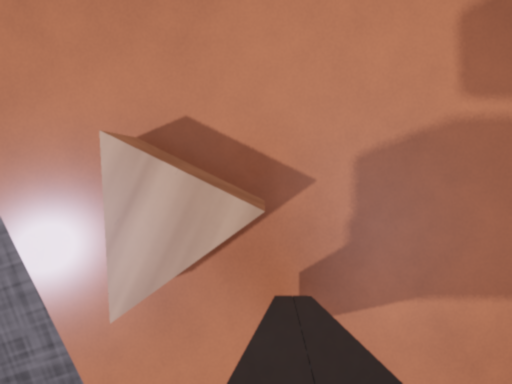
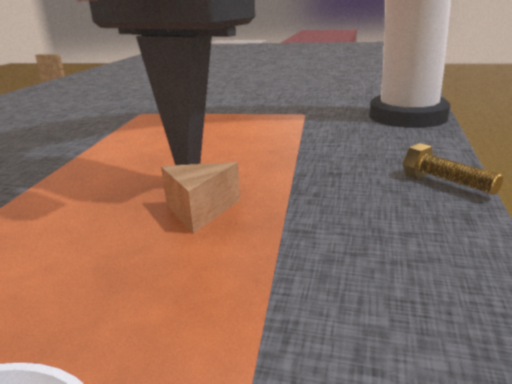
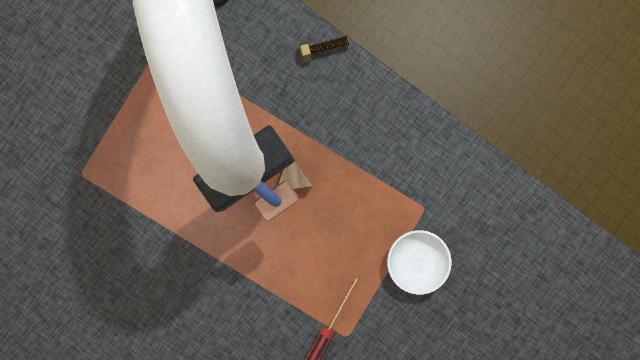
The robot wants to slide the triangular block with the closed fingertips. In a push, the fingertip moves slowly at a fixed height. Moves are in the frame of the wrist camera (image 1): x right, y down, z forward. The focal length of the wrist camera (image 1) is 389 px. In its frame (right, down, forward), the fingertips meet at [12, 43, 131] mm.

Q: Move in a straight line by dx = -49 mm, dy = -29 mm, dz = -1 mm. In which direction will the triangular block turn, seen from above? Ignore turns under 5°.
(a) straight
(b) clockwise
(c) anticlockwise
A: b
